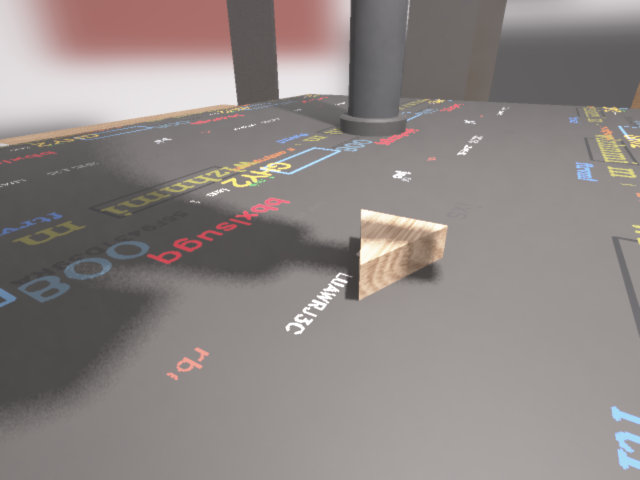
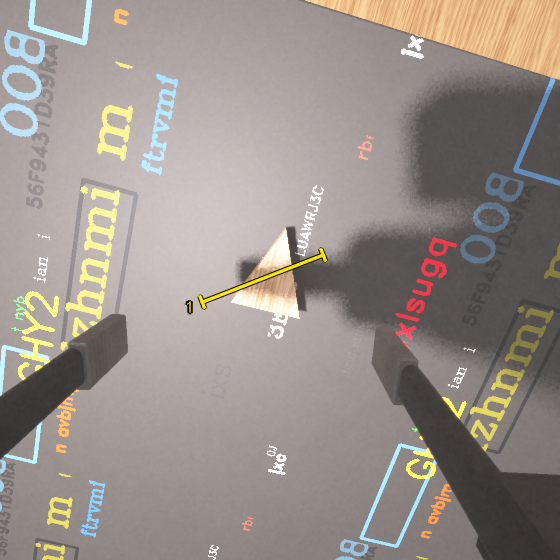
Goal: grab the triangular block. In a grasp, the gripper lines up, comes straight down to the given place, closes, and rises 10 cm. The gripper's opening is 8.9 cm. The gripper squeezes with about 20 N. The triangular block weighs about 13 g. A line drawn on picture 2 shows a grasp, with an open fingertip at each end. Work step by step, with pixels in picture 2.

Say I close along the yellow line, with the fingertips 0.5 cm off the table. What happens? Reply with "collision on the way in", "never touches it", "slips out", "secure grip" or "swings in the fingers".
Open fingertips: (202, 302) and (323, 255)
Way in: clear.
The fingers overlap it by 1.3 cm from their tips.
Width at the pads: 4.5 cm
Once gripped, the pads press on it about 5° from head-on.
Weight: about 13 g
Center of mass: (272, 281), 0.7 cm horizontally from the middle of where it's gripped
The pads can hold that.
Answer: secure grip
